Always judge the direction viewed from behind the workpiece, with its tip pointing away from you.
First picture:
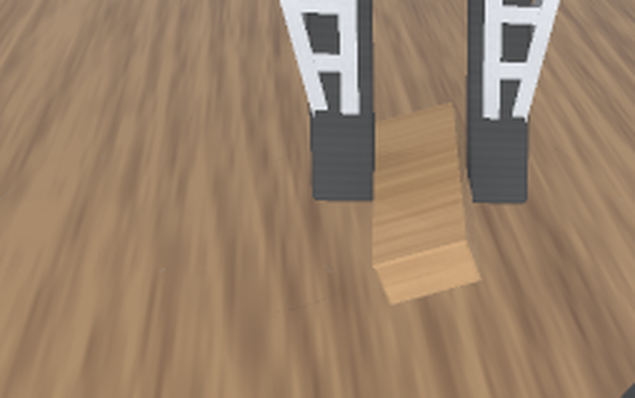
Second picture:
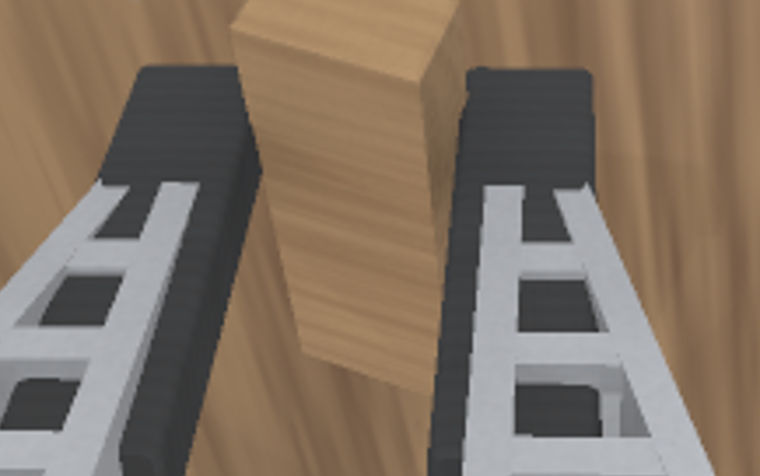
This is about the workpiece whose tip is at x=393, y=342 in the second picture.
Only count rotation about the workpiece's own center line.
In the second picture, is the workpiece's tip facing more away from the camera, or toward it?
away
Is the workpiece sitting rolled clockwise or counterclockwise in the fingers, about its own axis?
clockwise
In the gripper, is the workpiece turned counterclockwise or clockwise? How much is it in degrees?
18.7 degrees clockwise
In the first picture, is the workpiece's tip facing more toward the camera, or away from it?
toward
